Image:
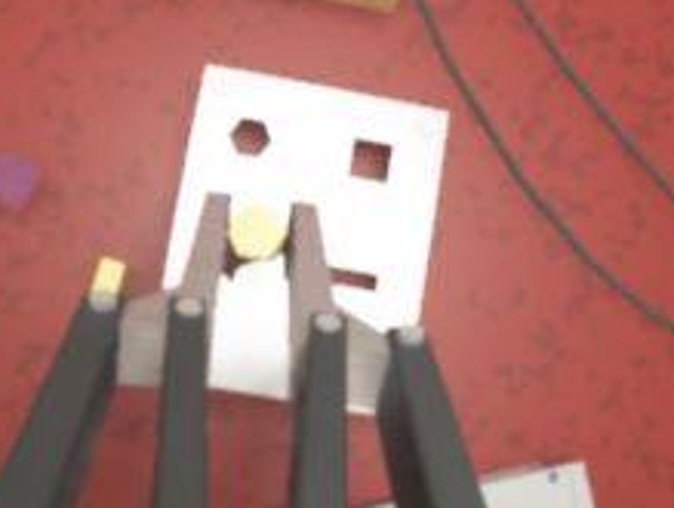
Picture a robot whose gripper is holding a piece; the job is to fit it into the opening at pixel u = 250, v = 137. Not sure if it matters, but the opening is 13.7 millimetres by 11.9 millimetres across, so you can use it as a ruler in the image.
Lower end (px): [265, 241]
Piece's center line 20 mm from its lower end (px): [261, 237]
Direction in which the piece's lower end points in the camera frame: [0.02, 0.10, 0.99]
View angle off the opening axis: 12 deg
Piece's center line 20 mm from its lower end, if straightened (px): [269, 235]
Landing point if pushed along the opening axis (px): [263, 244]

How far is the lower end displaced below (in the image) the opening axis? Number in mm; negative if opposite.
+32

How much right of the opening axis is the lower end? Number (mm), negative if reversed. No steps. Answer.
+4
